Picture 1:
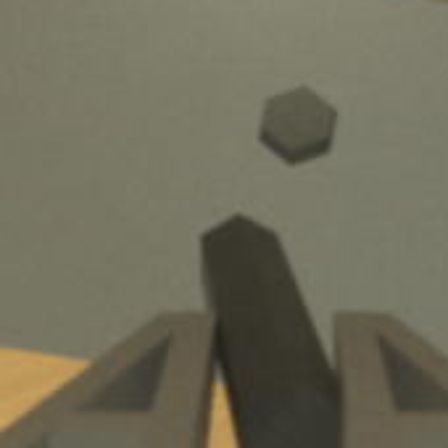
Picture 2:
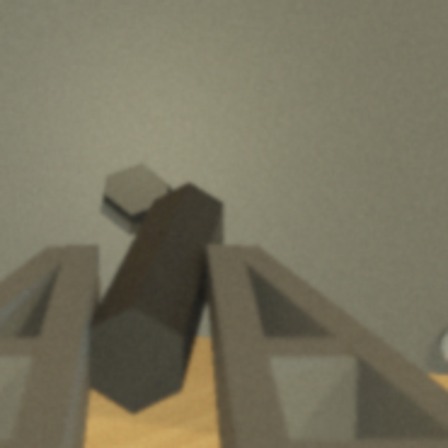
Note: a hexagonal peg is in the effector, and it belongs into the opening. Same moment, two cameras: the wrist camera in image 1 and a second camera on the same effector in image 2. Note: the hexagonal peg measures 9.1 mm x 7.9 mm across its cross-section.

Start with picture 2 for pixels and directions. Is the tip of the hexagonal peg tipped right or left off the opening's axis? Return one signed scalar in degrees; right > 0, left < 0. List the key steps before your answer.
Tip at (188, 221)
30 mm back along its center line: (149, 320)
If it were straight, that would be at (197, 335)
The difference has a component of 47.7 px left
At about 11.52 px/mm, that's 47.7 / 11.52 = 4.1 mm
Its back end leans asin(4.1 / 30) = 8° that way, so its tip points right
=> 8
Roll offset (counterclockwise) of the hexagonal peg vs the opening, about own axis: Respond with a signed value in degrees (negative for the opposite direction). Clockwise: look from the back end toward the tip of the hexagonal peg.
10
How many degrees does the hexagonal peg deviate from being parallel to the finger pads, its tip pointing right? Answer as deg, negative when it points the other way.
8
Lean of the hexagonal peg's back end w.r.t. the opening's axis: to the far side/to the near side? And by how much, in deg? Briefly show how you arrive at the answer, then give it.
Tip at (188, 221)
30 mm back along its center line: (149, 320)
If it were straight, that would be at (197, 335)
The difference has a component of 13.6 px to the near side
At about 10.88 px/mm, that's 13.6 / 10.88 = 1.2 mm
Its back end leans asin(1.2 / 30) = 2° that way, so its tip points to the far side
=> 2° to the near side
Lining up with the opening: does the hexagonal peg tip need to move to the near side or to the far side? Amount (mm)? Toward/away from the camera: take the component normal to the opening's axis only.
7.1 mm to the far side
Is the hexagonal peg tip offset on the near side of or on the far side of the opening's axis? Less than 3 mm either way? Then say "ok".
Near side
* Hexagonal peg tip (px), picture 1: (238, 255)
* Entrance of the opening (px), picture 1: (298, 126)
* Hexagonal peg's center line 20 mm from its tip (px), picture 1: (262, 334)
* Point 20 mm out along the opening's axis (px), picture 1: (300, 164)
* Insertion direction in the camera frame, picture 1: [0.00, -0.16, 0.99]
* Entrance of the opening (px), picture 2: (136, 199)
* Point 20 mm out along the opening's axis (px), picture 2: (132, 251)
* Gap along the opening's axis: 29.5 mm
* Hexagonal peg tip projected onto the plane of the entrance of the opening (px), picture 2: (183, 149)
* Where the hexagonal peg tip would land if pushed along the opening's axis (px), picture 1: (246, 182)
